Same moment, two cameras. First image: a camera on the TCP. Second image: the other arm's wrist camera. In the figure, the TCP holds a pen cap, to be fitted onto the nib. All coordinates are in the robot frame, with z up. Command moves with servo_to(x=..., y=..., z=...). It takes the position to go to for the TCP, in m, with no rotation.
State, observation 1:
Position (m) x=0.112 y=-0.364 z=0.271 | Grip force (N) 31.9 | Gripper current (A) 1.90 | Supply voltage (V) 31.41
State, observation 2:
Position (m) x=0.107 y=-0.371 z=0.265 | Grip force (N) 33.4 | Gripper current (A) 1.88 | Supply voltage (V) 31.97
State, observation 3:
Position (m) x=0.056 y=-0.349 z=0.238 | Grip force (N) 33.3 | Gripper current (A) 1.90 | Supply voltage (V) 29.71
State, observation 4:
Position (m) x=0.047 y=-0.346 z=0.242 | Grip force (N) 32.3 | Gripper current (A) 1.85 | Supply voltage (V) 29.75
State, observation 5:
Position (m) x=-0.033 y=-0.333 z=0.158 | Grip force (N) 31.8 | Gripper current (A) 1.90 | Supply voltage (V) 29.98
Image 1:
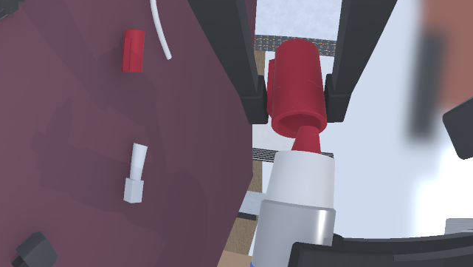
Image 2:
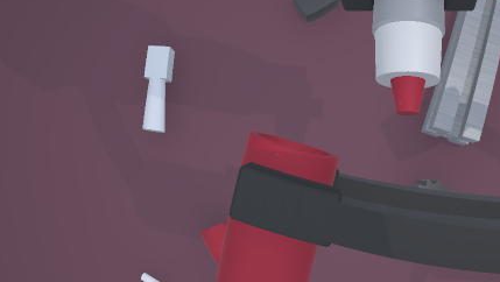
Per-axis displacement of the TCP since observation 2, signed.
x=-0.140 y=0.038 z=-0.107
